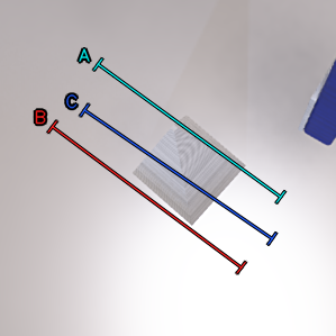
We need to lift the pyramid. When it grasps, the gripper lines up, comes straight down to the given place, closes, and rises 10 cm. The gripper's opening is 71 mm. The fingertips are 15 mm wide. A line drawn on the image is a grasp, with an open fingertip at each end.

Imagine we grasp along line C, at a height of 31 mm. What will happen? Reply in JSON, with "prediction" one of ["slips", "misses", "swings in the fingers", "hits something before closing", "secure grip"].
{"prediction": "secure grip"}
